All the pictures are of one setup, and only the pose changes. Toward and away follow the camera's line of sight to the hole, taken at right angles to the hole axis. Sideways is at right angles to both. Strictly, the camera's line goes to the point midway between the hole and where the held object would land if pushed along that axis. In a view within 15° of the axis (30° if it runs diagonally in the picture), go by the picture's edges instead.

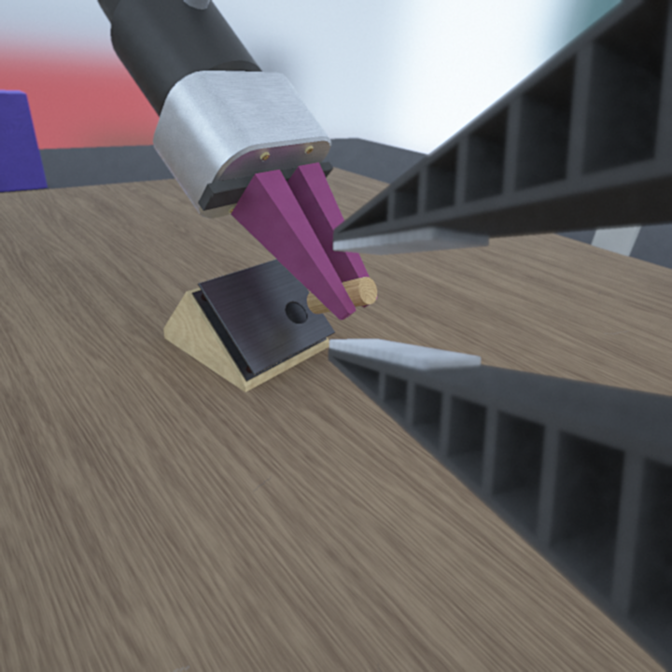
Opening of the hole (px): [296, 312]
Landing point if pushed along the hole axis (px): [300, 317]
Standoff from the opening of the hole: 20 mm

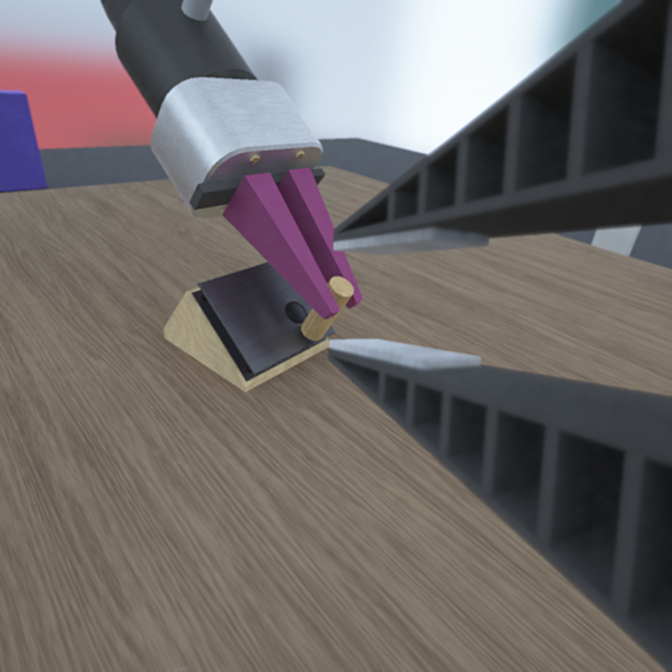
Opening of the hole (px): [296, 312]
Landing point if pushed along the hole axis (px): [308, 334]
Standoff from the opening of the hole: 4 mm

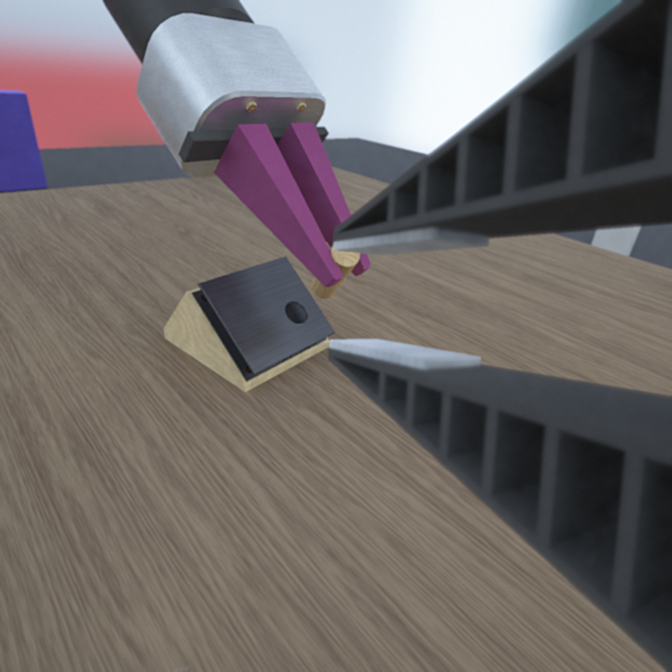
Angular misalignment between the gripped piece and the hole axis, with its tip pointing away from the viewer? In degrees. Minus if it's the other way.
18
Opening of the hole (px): [296, 312]
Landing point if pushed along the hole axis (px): [296, 313]
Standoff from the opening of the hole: 32 mm

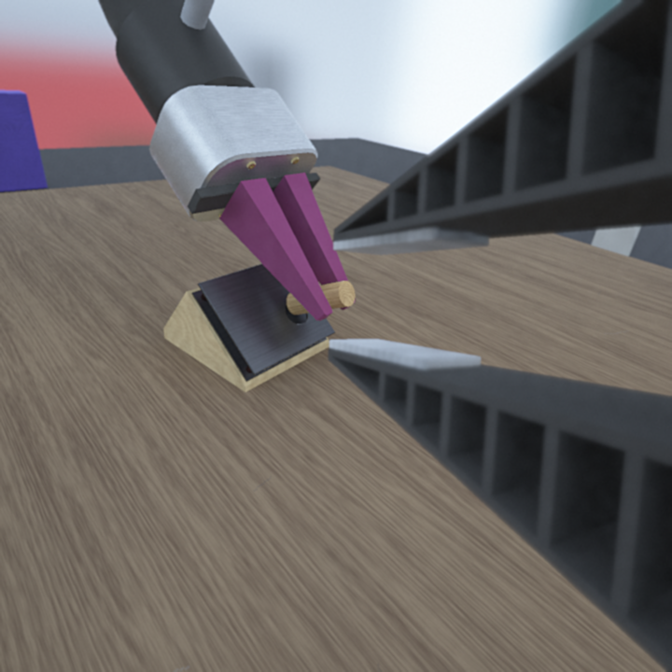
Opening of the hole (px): [296, 312]
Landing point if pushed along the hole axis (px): [292, 305]
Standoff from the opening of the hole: 4 mm

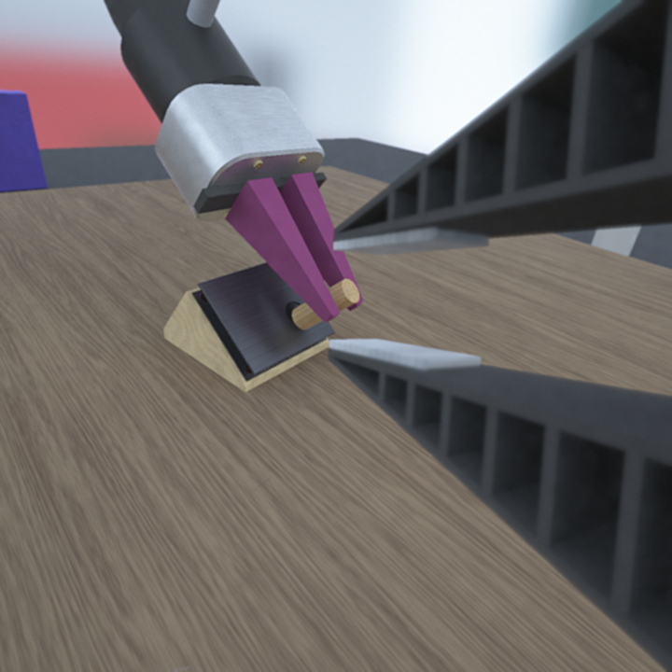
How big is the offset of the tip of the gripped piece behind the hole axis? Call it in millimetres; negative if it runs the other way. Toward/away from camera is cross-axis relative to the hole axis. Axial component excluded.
-4
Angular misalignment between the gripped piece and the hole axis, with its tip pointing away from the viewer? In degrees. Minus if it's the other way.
-8
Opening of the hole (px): [296, 312]
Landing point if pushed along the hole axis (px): [298, 321]
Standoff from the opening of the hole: 3 mm

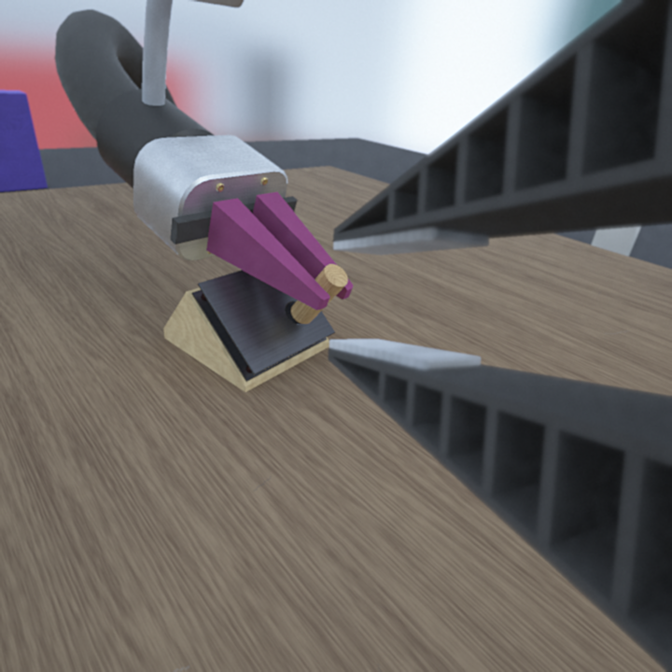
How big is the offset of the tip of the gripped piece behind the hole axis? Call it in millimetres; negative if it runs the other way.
-4
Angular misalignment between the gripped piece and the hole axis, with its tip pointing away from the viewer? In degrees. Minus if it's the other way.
0
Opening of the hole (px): [296, 312]
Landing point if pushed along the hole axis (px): [296, 319]
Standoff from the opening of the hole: 7 mm

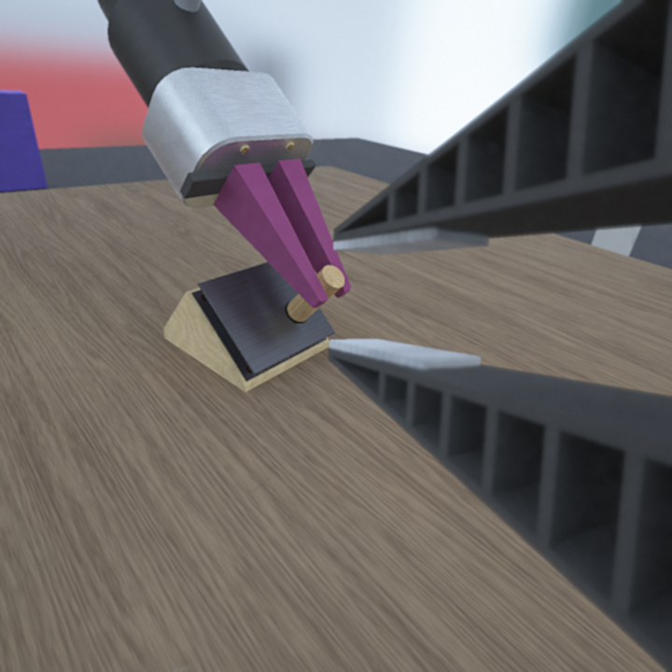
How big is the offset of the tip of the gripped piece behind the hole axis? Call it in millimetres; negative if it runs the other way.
0
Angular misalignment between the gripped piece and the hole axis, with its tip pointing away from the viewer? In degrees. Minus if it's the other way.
0
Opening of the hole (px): [296, 312]
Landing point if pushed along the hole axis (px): [296, 312]
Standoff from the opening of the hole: 2 mm

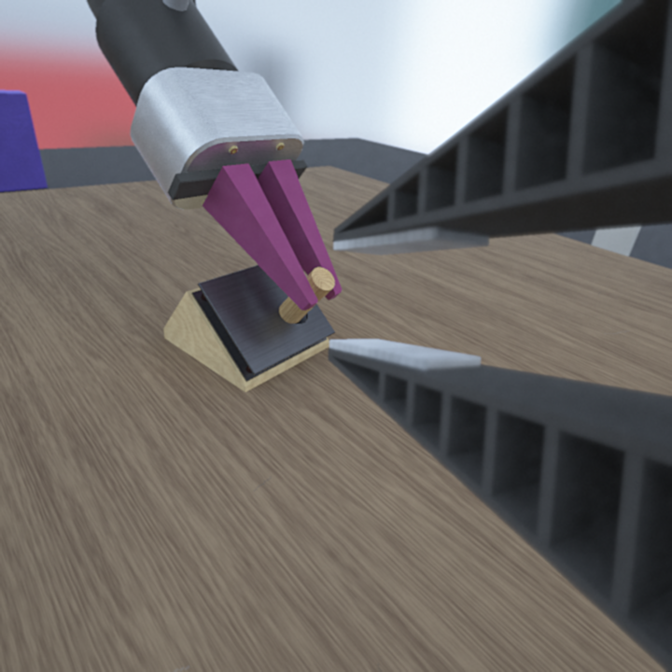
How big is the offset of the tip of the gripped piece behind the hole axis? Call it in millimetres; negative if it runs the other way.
-4
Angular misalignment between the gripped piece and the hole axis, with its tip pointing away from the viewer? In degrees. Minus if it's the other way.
2
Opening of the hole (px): [296, 312]
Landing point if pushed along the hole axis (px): [289, 313]
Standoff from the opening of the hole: 0 mm
